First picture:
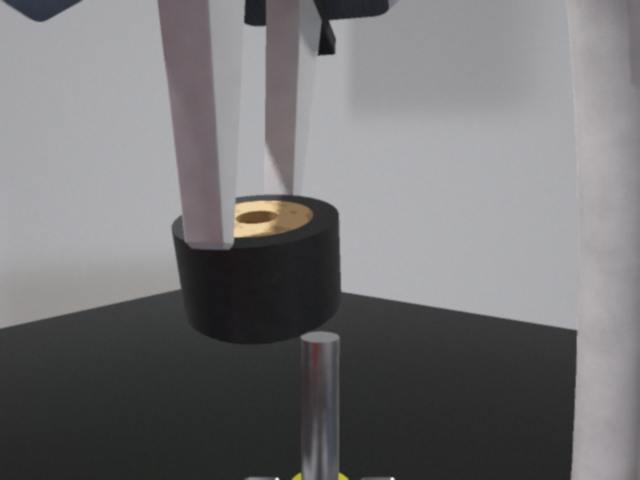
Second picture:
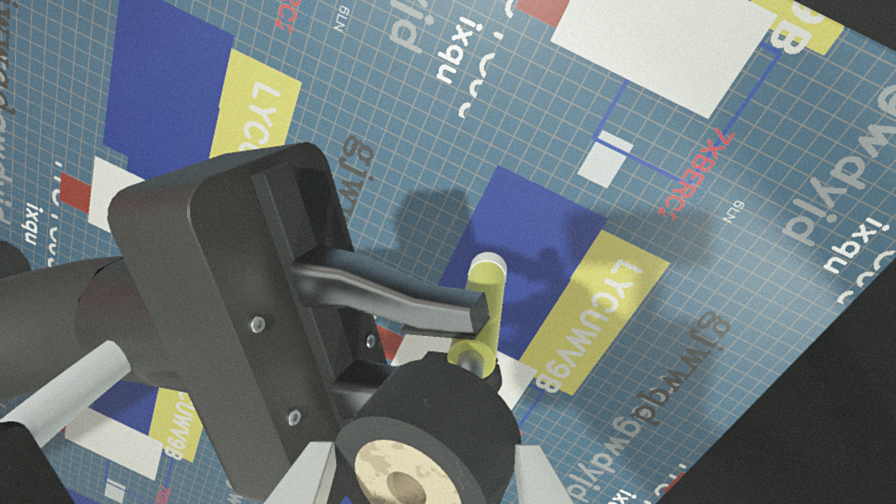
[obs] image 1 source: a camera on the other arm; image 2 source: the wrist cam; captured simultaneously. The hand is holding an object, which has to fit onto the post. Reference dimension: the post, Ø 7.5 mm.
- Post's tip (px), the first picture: (320, 336)
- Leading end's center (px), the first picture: (264, 303)
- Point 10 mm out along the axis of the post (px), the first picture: (320, 286)
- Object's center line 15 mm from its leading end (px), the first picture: (258, 232)
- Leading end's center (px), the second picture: (449, 421)
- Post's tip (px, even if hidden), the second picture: (455, 442)
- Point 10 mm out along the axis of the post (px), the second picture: (448, 478)
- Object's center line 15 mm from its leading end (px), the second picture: (414, 476)
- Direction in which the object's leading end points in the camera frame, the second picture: [0.42, -0.38, 0.83]
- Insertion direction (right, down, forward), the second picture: [0.15, -0.40, 0.91]
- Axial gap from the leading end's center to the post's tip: 6.1 mm
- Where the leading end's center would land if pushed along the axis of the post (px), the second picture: (454, 401)
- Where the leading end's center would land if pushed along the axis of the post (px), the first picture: (264, 334)
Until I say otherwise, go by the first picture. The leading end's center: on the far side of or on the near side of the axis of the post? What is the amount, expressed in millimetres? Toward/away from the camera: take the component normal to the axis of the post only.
Far side, 2.5 mm
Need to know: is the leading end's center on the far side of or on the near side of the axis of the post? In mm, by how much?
Far side, 2.5 mm
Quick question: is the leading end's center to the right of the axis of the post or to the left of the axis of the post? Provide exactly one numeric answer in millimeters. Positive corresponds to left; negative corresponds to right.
+10.8
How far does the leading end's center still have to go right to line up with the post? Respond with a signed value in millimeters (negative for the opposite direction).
+10.8
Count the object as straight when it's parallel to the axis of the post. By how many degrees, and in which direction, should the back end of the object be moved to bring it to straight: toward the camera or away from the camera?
15.8°, away from the camera
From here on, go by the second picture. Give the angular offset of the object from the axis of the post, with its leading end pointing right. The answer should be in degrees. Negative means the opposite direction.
+15.8
